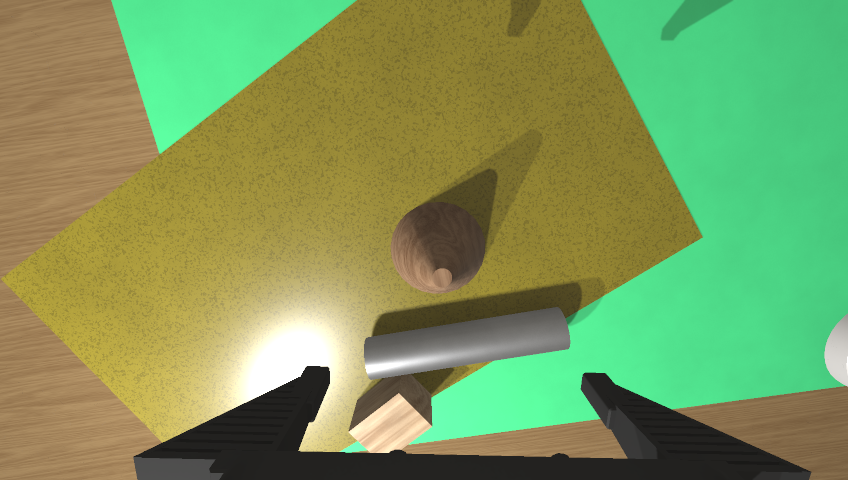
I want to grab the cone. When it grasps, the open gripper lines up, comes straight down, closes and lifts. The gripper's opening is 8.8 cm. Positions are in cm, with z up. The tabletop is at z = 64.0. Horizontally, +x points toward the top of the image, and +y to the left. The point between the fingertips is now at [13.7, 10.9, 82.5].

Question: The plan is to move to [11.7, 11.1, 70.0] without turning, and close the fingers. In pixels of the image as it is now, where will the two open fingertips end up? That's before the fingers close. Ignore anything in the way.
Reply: [374, 295] and [499, 299]

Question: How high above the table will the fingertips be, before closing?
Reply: 6.0 cm

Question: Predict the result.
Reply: The fingers miss it, and close on air.

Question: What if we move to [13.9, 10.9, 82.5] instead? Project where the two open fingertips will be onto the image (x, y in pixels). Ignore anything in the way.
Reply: [329, 371] and [581, 376]

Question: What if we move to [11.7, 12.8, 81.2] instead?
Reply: [294, 400] and [514, 405]
